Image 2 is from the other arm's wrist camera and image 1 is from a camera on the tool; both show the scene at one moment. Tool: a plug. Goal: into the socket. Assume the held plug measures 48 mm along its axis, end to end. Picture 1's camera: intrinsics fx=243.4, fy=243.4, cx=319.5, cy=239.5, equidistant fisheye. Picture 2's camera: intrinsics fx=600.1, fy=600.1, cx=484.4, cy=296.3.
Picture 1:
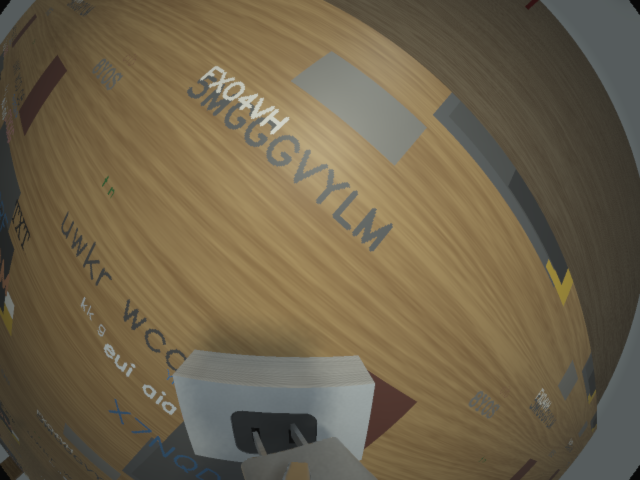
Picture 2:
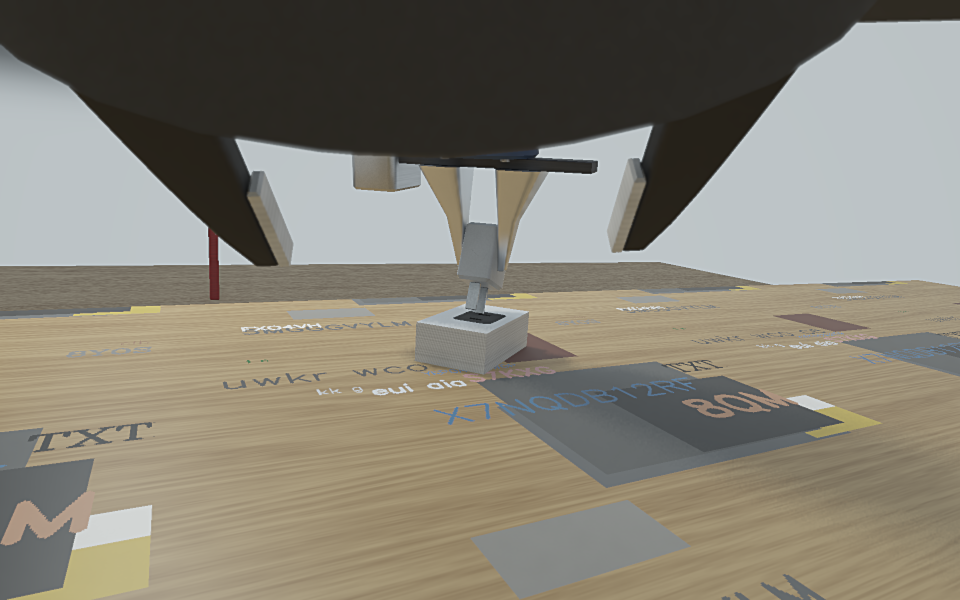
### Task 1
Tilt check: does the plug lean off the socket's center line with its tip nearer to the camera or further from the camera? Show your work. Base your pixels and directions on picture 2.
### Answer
If it were straight, the plug would be seen about 78° from end-on
It's seen about 97° from end-on
Its tail end leans 97 - 78 = 19° further from the camera, so its tip points nearer to the camera
Answer: nearer
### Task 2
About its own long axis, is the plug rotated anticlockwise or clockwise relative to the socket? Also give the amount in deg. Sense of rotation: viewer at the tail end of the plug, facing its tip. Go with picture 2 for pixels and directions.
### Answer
2 deg anticlockwise
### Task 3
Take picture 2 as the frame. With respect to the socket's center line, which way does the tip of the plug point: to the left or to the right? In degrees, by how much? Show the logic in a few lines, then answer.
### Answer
Tip at (474, 311)
30 mm back along its center line: (484, 260)
If it were straight, that would be at (477, 258)
The difference has a component of 6.6 px to the right
At about 1.77 px/mm, that's 6.6 / 1.77 = 3.7 mm
Its tail end leans asin(3.7 / 30) = 7° that way, so its tip points to the left
Answer: 7 deg left
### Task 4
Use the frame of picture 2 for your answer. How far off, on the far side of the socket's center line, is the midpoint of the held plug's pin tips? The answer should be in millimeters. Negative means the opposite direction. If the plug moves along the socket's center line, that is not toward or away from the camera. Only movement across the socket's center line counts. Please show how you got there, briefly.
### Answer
Picture 2: tip at (474, 311), socket at (480, 316)
Picture 1: tip at (274, 433), socket at (274, 436)
Let g be the gap along the axis, d the offset away from picture 2's camera, and s the offset to the right in picture 2
s ≈ -3.5 mm
In picture 2 it looks 2.8 mm out along the axis: 0.98 g + 0.22 d = 2.8
In picture 1 it looks -0.1 mm across the axis (right is positive): 0.88 d + 0.48 s = -0.1
Solving: g = 2.5 mm, d = 1.8 mm
Answer: +1.8
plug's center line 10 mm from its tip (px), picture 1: (284, 453)
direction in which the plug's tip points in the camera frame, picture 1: [-0.45, 0.01, 0.89]
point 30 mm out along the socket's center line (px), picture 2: (483, 264)
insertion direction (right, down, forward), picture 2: [-0.06, 0.98, 0.19]
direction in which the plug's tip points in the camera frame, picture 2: [-0.18, 0.97, -0.15]
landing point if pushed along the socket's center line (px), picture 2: (474, 315)
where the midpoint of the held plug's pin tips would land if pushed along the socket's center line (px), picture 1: (274, 428)
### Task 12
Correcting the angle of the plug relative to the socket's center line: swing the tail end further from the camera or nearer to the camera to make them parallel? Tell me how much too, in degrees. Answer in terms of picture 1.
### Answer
3 deg further
